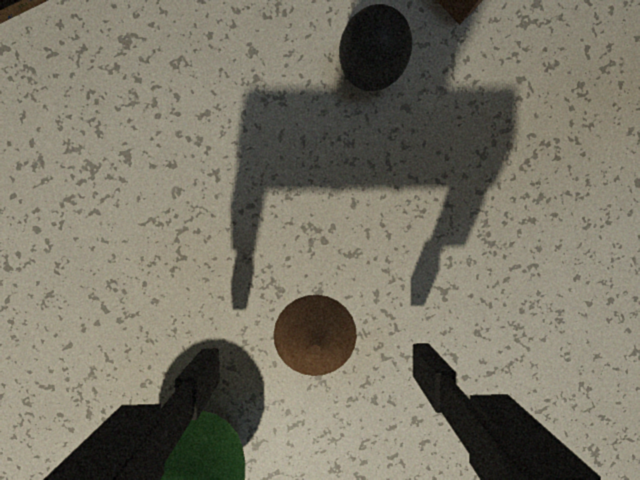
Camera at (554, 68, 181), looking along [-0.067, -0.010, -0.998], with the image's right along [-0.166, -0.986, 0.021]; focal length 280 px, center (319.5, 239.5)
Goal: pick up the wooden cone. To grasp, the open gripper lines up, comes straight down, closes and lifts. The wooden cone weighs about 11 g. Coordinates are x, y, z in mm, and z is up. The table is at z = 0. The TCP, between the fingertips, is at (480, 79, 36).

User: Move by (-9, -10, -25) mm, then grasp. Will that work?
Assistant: No

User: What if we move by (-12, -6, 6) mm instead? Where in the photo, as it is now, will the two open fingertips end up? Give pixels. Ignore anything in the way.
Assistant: (231, 391) and (430, 385)

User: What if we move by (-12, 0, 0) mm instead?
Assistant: (224, 386) and (415, 381)

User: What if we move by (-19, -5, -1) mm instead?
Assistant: (236, 396) and (425, 391)

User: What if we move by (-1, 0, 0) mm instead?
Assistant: (220, 367) and (412, 362)

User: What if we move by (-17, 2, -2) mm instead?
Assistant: (222, 393) and (411, 388)

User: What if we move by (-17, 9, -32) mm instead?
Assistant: (227, 367) and (384, 363)
